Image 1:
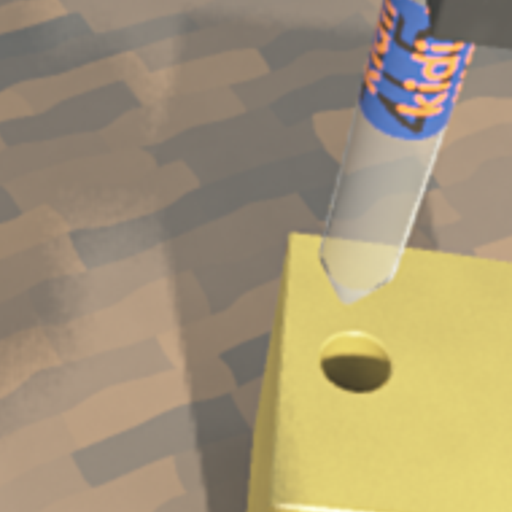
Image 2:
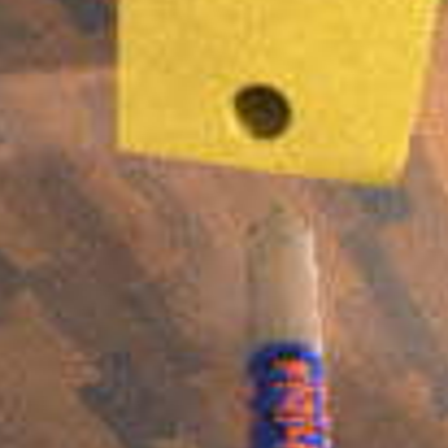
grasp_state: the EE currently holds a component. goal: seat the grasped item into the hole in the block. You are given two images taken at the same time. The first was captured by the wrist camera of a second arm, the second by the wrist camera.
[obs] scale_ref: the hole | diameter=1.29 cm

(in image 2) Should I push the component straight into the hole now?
No. Swing the component's back end 6° left, pivoting on its tip. Shift the component 6.6 mm left and 5.3 mm closer to the camera. Then guide it straight in.
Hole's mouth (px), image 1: (356, 361)
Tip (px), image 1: (346, 295)
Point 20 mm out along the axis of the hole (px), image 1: (375, 292)
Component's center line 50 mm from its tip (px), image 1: (409, 88)
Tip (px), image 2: (277, 209)
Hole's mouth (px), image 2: (259, 114)
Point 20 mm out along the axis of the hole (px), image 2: (249, 164)
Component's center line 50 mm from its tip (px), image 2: (285, 384)
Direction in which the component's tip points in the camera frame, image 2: [-0.07, -0.62, 0.78]
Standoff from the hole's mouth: 25.9 mm
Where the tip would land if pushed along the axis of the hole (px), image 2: (287, 141)
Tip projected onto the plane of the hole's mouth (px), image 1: (324, 387)

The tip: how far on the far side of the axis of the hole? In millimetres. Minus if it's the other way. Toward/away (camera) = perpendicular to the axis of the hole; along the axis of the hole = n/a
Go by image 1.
-7.3
